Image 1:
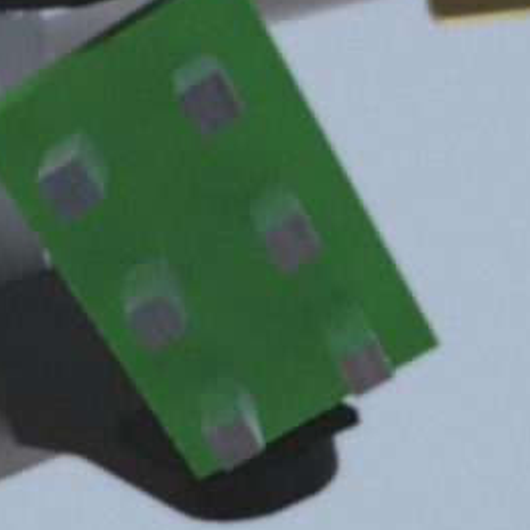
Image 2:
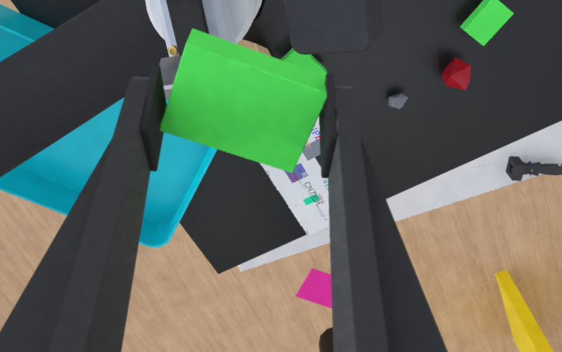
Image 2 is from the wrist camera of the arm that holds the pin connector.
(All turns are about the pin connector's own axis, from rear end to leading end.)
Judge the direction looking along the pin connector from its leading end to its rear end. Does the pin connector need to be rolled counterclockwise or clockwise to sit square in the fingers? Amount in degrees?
clockwise, 18°
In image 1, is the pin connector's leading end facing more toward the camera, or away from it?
toward
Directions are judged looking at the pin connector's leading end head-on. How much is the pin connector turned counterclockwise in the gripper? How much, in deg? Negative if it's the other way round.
18
